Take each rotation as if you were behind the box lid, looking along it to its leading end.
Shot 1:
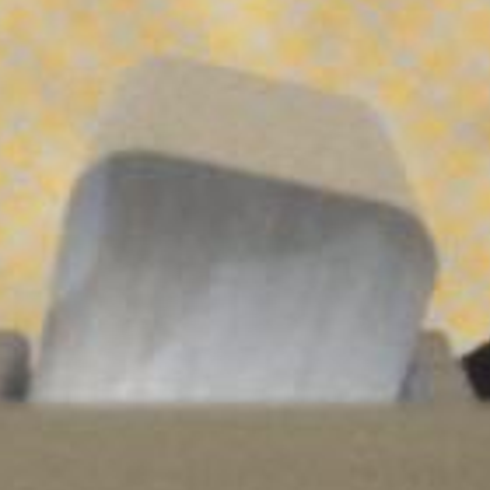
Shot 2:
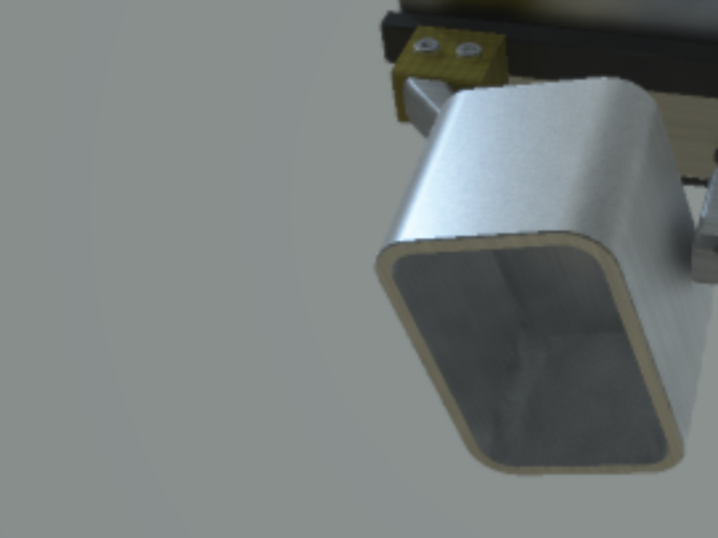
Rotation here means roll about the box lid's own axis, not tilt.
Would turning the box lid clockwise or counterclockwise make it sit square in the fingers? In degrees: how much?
13° counterclockwise
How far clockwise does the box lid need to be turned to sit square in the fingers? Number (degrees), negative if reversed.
-13
